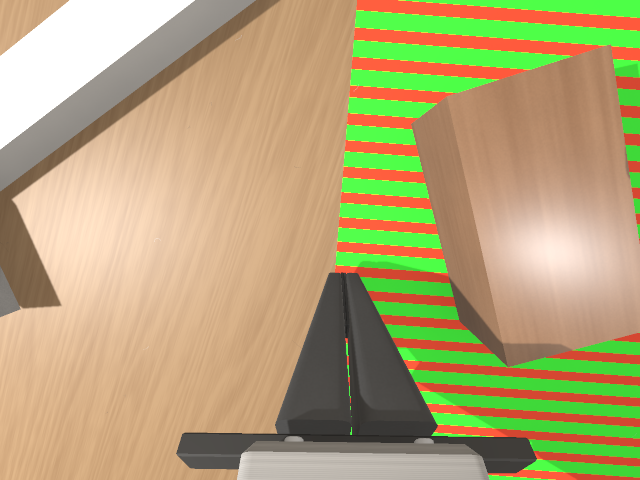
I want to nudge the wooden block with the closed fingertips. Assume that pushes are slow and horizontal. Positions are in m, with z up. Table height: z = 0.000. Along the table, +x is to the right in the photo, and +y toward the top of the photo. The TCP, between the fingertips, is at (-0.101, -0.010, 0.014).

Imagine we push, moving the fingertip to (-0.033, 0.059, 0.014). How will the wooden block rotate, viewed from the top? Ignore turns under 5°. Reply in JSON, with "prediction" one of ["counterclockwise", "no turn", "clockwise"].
{"prediction": "clockwise"}
